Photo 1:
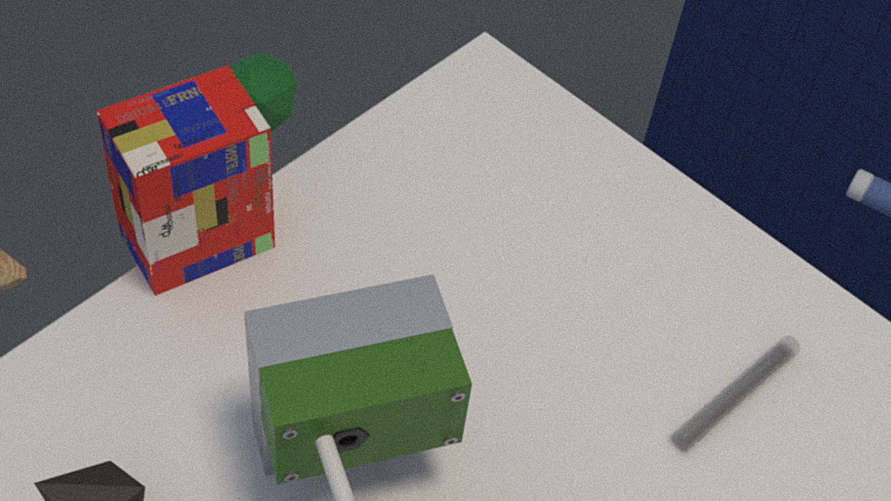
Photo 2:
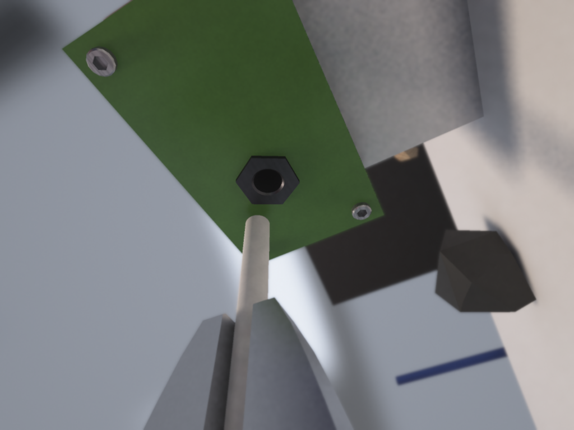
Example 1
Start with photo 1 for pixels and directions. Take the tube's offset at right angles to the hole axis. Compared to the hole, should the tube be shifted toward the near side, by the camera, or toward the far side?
Toward the far side, 10 mm.

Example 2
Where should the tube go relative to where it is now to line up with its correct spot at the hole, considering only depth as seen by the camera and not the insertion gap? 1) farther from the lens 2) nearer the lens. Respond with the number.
1

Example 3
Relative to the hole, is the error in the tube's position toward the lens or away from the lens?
Toward the lens

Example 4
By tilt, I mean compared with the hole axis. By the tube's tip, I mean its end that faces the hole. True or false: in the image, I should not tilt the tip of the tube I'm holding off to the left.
True

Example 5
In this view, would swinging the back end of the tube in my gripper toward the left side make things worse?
No

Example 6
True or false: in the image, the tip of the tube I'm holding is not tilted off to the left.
False

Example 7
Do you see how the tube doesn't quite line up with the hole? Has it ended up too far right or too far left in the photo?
It's ended up too far left.
